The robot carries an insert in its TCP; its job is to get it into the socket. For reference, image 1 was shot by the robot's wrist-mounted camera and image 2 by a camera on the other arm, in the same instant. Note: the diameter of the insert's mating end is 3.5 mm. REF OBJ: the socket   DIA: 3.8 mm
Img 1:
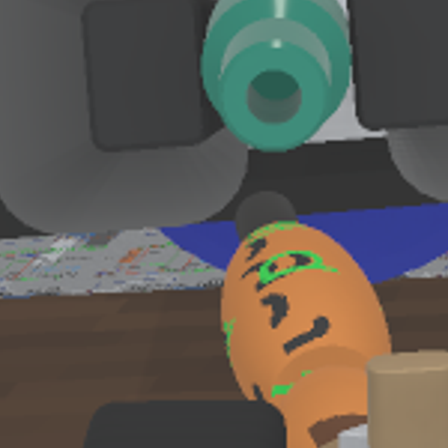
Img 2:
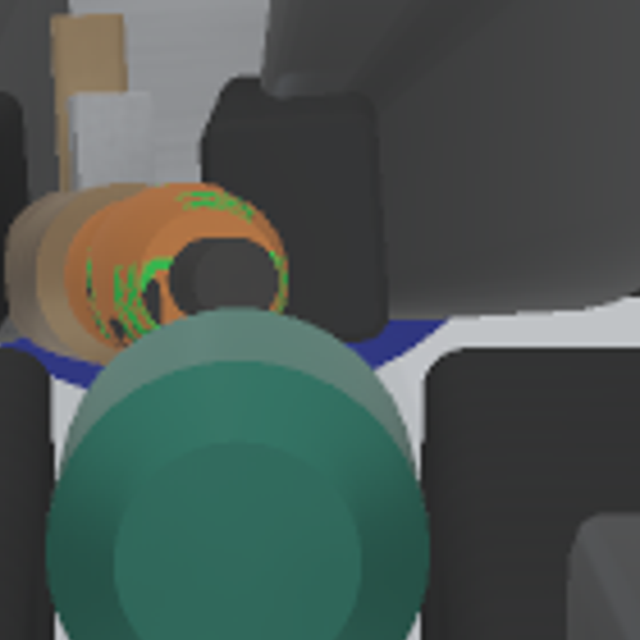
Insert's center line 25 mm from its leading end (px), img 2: [165, 277]
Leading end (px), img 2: [236, 281]
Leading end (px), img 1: [265, 219]
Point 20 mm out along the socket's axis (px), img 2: [237, 336]
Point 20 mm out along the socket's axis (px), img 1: [268, 158]
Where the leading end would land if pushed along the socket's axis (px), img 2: [235, 427]
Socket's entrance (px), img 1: [273, 97]
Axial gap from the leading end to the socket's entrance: 36 mm

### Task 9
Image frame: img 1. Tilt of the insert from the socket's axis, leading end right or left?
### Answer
Left

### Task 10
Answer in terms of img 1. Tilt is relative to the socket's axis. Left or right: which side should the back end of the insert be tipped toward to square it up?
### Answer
Left
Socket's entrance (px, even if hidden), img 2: [237, 424]
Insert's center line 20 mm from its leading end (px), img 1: [310, 348]

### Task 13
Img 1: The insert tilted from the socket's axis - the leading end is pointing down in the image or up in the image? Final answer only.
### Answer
Up

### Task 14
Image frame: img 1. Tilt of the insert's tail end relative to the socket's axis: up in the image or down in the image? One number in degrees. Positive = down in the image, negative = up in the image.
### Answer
+6.5
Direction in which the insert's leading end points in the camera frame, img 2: [0.13, -0.03, -0.99]
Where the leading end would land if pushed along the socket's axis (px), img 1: [274, 98]
